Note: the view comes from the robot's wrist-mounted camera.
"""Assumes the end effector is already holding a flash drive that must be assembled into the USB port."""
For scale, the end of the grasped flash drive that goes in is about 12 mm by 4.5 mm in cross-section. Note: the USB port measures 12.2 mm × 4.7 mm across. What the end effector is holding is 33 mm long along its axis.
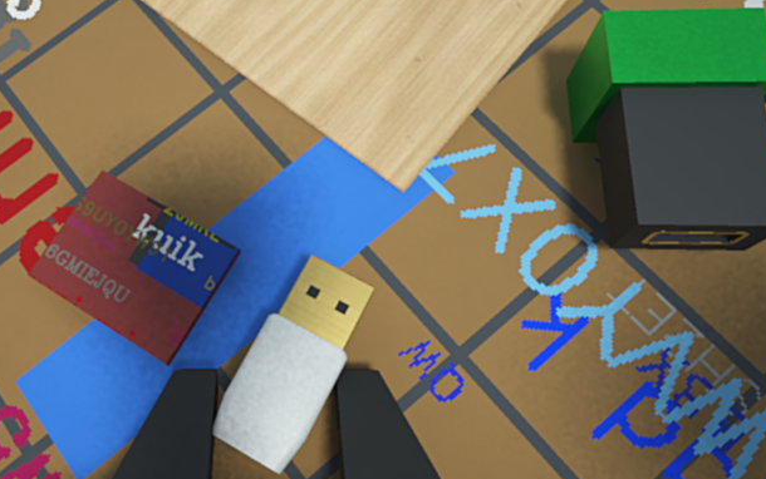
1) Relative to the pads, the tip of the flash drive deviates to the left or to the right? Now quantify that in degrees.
29° right
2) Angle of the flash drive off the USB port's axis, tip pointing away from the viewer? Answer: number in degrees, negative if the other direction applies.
10
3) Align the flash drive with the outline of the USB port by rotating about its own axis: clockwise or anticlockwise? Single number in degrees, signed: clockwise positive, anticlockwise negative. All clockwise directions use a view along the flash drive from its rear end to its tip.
-6
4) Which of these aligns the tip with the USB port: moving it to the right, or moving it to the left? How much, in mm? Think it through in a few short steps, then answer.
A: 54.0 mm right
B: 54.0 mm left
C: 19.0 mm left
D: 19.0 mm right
Tip at (342, 273), USB port at (693, 238)
Gap along the axis ≈ 5.0 mm
Pushed straight in, it lands at (342, 245)
Its miss has a component of 350.0 px to the left
Scale that way ≈ 6.48 px/mm
Offset = 350.0 / 6.48 = 54.0 mm
Final answer: A
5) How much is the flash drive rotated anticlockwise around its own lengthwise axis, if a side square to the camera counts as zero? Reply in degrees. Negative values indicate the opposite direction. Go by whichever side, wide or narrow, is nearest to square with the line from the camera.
2
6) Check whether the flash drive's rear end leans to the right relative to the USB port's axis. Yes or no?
No
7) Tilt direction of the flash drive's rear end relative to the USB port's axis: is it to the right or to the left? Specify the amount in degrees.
24° left
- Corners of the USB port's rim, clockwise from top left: (646, 241), (657, 233), (744, 234), (729, 243)
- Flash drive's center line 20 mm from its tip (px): (285, 380)
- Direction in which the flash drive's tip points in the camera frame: [0.49, -0.81, 0.33]
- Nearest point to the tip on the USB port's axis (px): (698, 270)
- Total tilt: 26°
